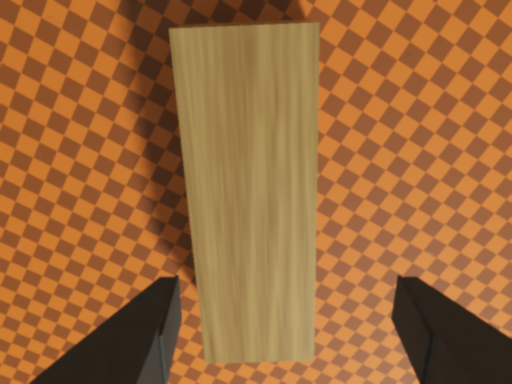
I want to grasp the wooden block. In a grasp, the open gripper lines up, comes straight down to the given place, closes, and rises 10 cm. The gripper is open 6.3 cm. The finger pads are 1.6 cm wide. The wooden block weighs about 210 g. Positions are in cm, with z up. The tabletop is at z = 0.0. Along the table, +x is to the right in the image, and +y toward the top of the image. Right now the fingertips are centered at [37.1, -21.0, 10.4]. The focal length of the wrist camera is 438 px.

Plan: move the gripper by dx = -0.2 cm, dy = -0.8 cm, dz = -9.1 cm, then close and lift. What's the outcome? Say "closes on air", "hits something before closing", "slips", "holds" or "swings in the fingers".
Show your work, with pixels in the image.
Open fingertips: [206, 197] and [334, 197]
Their height above the table: 1.3 cm
Way in: a finger hits the wooden block at [199, 208].
Answer: hits something before closing
